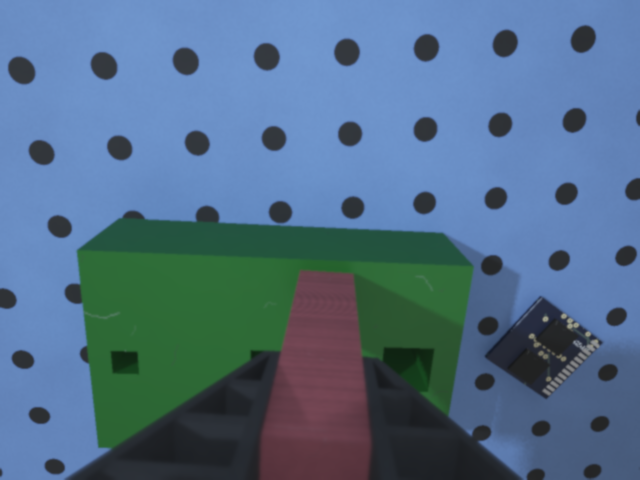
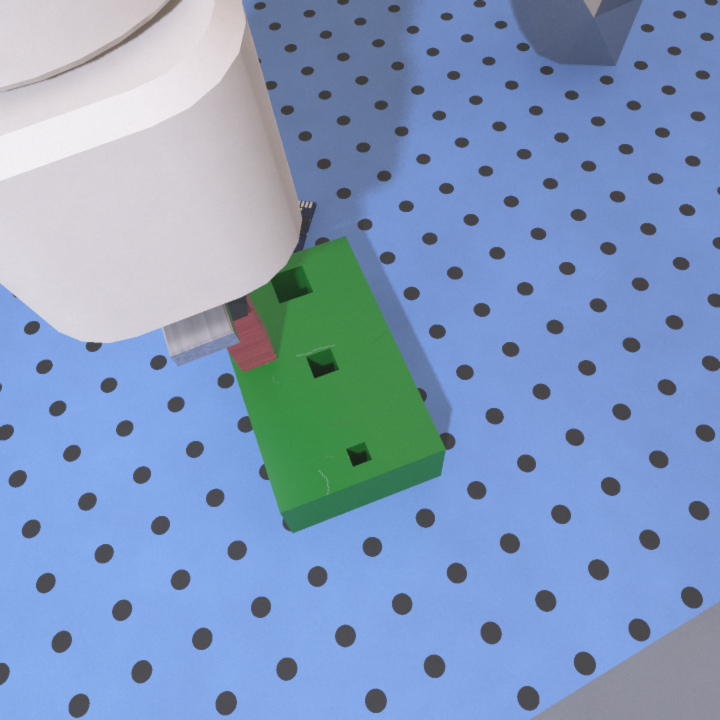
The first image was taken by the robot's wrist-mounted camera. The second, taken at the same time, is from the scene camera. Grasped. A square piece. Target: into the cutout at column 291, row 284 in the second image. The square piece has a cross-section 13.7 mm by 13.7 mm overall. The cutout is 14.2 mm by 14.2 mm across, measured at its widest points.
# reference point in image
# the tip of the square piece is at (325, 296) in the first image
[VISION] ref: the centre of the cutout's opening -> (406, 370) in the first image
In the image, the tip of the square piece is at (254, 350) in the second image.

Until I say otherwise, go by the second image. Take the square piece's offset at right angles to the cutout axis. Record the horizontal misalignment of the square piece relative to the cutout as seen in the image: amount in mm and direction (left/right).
21.3 mm left

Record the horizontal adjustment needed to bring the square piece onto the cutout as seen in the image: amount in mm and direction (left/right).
21.3 mm right

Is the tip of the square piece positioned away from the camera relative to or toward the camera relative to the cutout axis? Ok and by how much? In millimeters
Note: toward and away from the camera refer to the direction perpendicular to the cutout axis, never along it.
Toward, 25.2 mm

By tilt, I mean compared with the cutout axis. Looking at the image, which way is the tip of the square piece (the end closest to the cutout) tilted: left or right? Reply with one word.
right

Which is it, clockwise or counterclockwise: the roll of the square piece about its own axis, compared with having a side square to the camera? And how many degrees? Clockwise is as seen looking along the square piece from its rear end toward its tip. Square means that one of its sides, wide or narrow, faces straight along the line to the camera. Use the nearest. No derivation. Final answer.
Clockwise, 10°

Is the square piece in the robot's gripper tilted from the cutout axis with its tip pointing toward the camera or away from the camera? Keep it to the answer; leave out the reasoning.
Away

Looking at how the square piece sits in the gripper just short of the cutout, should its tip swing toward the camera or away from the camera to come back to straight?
Its tip should swing 4° toward the camera.
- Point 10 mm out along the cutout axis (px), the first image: (414, 391)
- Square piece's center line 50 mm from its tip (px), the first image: (318, 408)
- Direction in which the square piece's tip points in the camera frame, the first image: [0.02, -0.26, 0.97]
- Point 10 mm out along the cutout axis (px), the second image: (287, 269)
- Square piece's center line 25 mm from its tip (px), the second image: (237, 321)
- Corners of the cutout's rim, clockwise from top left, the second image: (269, 276), (302, 265), (313, 292), (279, 303)
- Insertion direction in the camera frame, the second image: [0.05, 0.47, 0.88]
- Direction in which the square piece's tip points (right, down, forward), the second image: [0.09, 0.38, 0.92]
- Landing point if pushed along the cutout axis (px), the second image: (255, 351)
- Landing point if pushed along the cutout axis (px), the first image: (325, 294)

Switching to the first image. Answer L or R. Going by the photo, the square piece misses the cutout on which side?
L

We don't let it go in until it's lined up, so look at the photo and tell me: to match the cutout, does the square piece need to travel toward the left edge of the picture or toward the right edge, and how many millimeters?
Toward the right edge, 16.4 mm
